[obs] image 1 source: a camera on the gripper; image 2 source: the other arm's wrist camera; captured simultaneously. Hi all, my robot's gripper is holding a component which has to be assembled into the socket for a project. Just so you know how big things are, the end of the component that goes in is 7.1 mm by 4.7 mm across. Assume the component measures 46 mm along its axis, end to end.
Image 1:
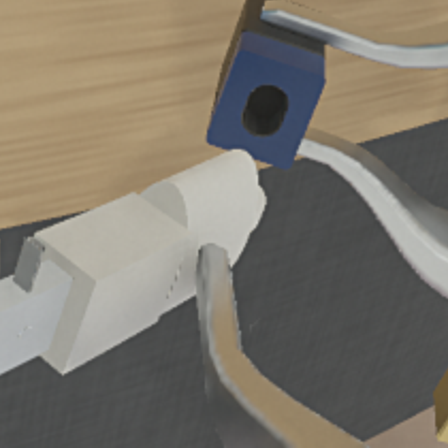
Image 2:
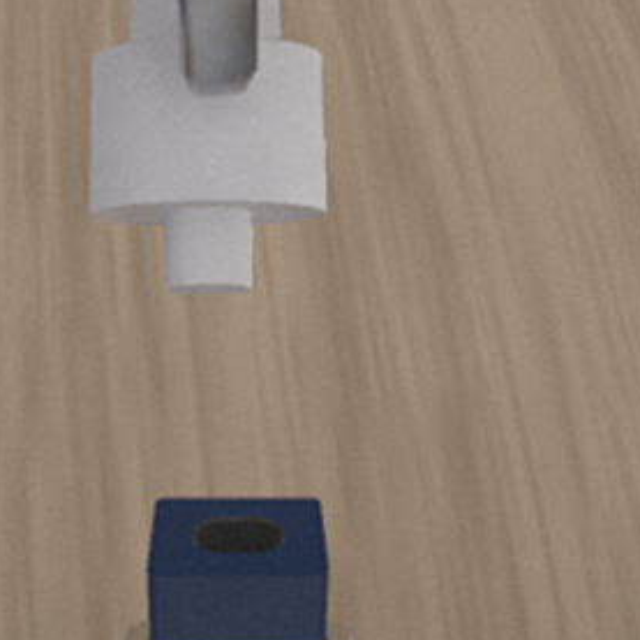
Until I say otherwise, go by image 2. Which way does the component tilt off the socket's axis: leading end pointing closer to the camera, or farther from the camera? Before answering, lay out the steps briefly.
If it were straight, the component would be seen about 71° from end-on
It's seen about 100° from end-on
Its back end leans 100 - 71 = 29° farther from the camera, so its leading end points closer to the camera
So: Closer

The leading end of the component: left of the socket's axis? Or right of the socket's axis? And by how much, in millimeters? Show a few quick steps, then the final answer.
Leading end at (208, 289), socket at (238, 534)
Gap along the axis ≈ 22.8 mm
Pushed straight in, it lands at (211, 533)
Its miss has a component of 26.8 px left
Scale that way ≈ 11.33 px/mm
Offset = 26.8 / 11.33 = 2.4 mm
So: Left, 2.4 mm

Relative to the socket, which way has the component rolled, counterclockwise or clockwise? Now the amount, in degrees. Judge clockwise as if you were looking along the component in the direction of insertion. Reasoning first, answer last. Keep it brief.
Across its leading end, its midline runs from (164, 290) to (251, 289)
Matched to the socket, that would run from (164, 290) to (251, 289)
So it's rolled about 0°
So: 0°

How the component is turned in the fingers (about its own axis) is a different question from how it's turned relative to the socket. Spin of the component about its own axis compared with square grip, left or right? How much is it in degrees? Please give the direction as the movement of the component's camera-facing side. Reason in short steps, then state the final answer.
Across its leading end, its midline runs from (164, 290) to (251, 289)
Square in the fingers, that would run from (166, 287) to (249, 291)
So it's rolled about 18° left
So: Left, 18°

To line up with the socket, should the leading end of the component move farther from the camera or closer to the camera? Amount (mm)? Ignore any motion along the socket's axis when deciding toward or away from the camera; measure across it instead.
Closer, 0.3 mm
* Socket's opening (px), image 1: (264, 111)
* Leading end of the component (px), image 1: (246, 205)
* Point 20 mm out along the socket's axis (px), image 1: (256, 179)
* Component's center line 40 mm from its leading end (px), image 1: (12, 322)
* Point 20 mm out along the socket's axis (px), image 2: (237, 323)
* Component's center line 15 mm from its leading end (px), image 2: (206, 112)
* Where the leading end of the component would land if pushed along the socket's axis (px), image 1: (257, 124)

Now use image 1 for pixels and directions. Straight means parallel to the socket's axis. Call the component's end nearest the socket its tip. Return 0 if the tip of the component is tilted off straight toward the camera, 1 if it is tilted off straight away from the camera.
1

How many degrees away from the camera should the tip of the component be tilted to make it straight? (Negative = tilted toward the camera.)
-7°
